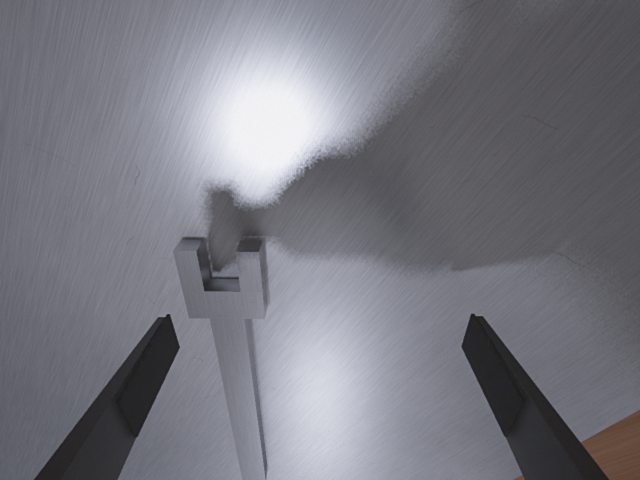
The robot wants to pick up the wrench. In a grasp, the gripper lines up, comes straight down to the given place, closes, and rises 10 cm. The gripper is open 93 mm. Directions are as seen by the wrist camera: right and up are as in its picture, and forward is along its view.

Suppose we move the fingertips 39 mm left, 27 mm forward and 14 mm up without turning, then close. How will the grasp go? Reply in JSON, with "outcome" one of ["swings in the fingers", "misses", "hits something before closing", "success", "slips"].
{"outcome": "success"}

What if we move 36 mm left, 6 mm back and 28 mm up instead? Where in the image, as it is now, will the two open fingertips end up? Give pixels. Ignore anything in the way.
(47, 242) and (353, 242)

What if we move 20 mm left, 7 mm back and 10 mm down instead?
(99, 369) and (409, 369)

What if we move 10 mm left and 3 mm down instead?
(144, 341) and (434, 340)
